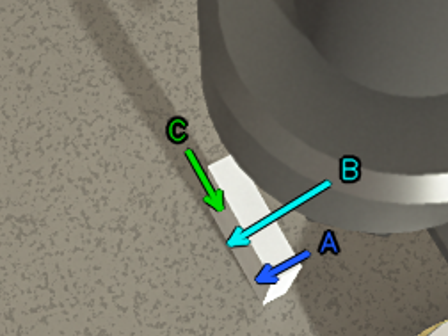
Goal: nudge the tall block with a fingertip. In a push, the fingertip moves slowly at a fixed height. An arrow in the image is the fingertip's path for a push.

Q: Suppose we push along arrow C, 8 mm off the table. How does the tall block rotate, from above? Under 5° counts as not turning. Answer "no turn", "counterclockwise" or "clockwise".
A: no turn
